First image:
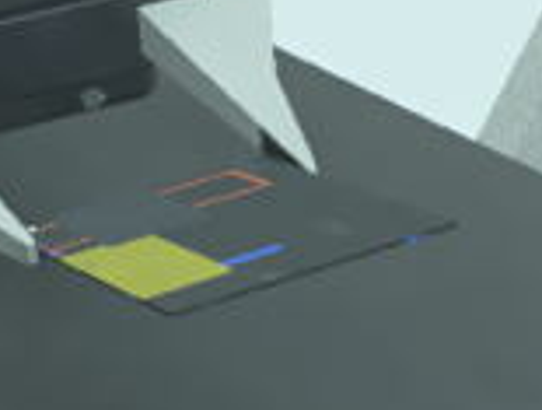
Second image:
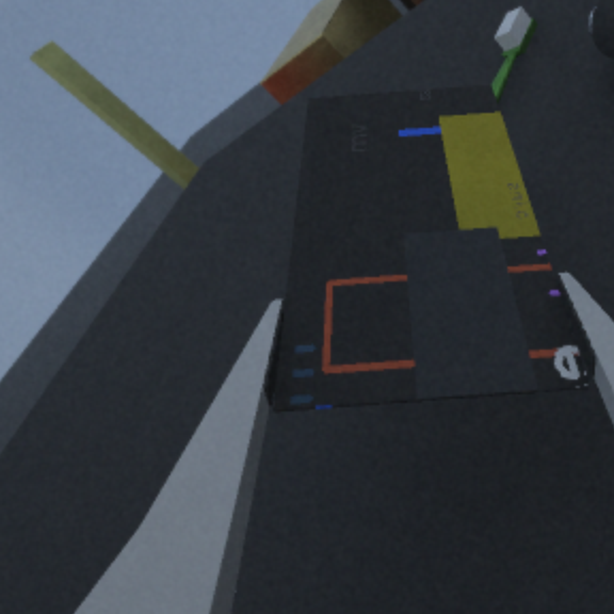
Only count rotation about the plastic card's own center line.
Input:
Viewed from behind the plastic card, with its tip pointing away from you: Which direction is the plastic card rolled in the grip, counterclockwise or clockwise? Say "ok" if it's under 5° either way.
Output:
ok
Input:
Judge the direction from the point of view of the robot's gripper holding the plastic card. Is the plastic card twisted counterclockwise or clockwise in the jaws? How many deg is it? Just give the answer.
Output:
clockwise, 2°
